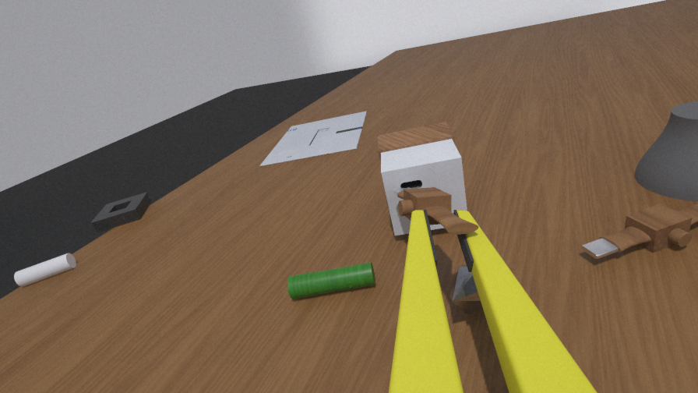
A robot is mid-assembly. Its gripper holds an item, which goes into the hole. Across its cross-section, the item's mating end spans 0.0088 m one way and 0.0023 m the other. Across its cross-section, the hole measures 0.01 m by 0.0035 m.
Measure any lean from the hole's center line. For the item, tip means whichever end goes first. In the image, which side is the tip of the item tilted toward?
Left
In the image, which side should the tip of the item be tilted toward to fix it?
Right
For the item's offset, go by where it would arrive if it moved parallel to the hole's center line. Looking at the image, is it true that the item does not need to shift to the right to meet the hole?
No
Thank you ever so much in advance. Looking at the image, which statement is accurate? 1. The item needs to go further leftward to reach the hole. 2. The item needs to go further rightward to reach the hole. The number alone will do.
2
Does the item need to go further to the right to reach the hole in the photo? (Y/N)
Y
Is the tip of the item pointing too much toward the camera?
No
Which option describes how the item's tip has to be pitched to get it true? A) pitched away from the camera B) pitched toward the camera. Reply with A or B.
B
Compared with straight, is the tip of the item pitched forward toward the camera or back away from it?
The tip is pitched back away from the camera.
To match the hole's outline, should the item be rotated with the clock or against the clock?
against
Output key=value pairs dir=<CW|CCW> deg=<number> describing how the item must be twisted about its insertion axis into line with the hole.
dir=CCW deg=12
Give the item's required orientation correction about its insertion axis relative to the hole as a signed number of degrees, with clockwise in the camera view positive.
-12°
